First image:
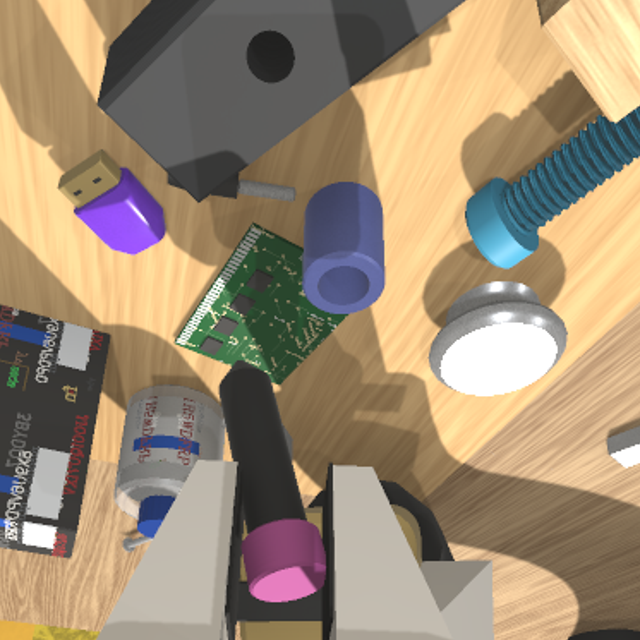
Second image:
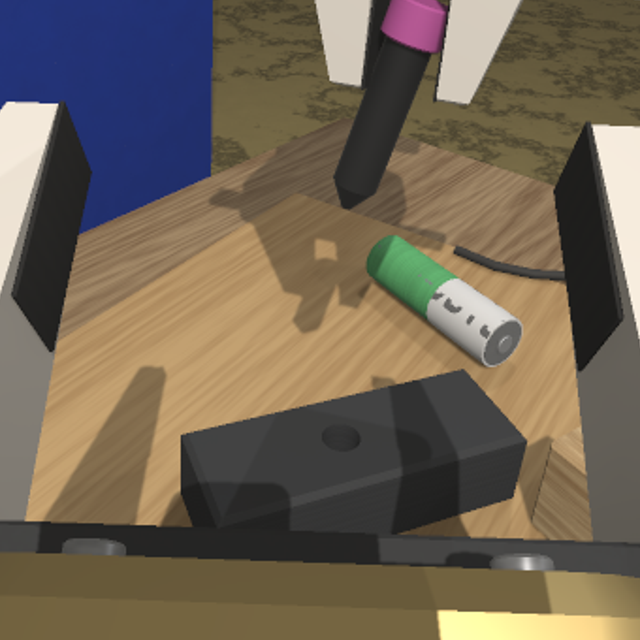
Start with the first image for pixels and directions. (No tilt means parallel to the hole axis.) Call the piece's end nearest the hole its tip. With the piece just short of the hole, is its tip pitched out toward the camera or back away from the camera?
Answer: Back away from the camera

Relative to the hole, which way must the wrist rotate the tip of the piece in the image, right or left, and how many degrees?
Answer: Right, 13 degrees

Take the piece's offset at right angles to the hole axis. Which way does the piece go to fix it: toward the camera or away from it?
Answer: Toward the camera, 10.6 mm.

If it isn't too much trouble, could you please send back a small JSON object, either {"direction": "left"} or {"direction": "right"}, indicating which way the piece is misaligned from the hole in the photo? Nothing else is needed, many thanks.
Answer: {"direction": "left"}

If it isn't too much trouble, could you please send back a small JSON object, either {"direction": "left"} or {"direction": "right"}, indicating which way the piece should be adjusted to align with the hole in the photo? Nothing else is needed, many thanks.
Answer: {"direction": "right"}
